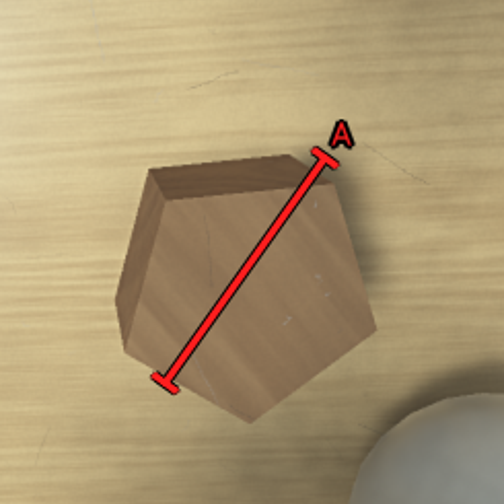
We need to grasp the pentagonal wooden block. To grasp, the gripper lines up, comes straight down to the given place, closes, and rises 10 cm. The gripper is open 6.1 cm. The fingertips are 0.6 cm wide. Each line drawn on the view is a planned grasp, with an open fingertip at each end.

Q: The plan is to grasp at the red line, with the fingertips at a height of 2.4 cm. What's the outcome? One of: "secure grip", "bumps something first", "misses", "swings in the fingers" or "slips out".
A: secure grip
